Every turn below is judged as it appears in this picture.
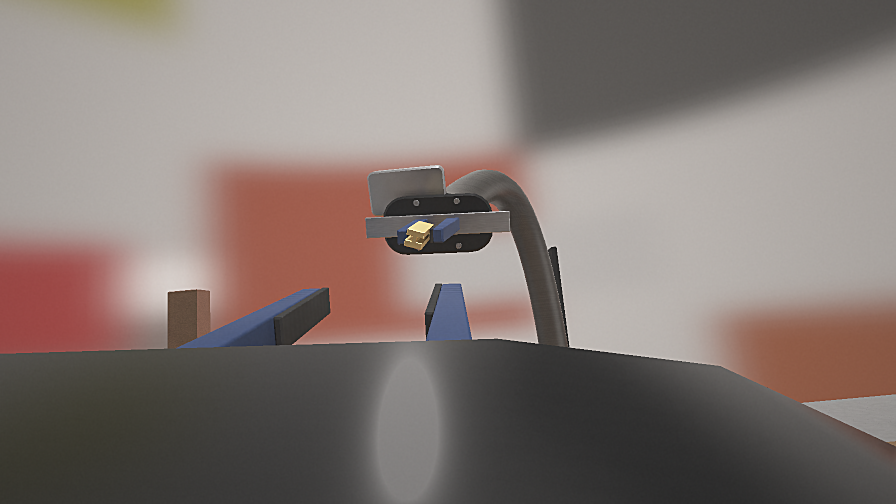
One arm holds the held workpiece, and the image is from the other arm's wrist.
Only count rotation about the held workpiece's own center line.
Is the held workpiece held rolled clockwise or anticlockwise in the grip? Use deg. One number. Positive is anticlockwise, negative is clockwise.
-17
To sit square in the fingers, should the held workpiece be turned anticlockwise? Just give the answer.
yes
